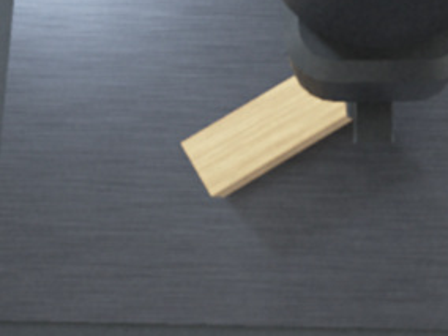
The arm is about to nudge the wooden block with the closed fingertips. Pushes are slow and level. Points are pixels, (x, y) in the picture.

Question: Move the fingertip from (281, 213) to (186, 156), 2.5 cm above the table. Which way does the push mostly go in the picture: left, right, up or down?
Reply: left

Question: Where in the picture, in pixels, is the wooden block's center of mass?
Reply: (274, 129)

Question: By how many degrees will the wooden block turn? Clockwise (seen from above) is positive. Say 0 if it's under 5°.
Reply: 30
